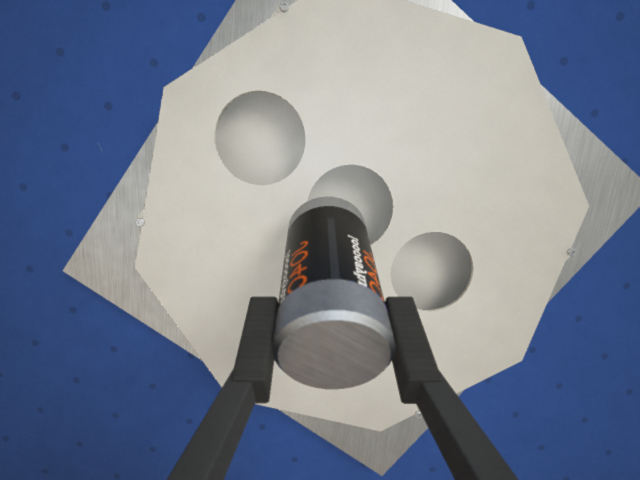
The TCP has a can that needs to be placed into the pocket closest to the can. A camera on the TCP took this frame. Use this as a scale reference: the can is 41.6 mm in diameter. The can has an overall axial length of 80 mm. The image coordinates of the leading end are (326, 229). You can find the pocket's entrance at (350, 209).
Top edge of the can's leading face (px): (327, 198)
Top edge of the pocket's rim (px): (351, 164)
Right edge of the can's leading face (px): (361, 229)

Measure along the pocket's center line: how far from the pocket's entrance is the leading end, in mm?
Unclear when looking along the axis: about 4 to 23 mm. A look from the side would help.
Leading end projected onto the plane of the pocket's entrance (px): (325, 226)

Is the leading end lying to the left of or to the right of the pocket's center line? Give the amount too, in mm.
Left, 13.7 mm

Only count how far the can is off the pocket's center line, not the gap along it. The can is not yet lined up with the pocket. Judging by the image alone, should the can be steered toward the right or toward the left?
Toward the right

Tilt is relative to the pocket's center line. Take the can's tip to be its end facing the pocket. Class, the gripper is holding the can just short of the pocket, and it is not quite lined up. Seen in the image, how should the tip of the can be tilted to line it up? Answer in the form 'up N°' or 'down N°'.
down 23°

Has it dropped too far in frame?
Yes

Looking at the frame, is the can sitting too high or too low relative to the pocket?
Too low
